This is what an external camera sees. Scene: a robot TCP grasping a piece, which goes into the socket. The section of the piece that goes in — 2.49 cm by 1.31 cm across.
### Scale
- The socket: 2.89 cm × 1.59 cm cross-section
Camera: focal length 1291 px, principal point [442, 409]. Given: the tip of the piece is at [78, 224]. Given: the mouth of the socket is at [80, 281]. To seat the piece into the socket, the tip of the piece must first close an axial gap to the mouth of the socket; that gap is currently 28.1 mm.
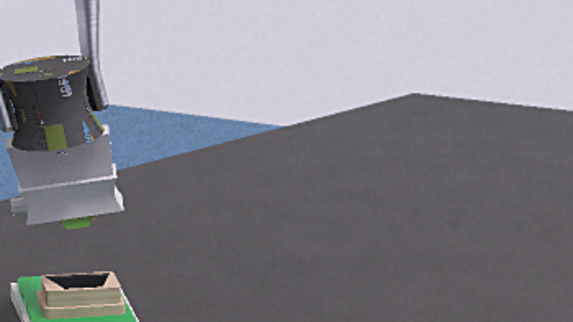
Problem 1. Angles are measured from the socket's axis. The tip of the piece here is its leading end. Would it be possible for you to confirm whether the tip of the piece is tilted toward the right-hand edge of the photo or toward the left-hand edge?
It is tilted toward the right-hand edge.

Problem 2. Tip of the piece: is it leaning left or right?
Right.

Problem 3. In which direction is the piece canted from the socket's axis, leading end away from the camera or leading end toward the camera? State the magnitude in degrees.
1° away

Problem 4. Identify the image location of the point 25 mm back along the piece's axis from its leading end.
[67, 175]

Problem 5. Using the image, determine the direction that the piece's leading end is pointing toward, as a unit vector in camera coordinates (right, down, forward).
[0.07, 0.86, 0.51]

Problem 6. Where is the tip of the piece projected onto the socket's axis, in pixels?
[79, 226]

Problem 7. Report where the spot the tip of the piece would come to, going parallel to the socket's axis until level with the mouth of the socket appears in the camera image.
[79, 279]
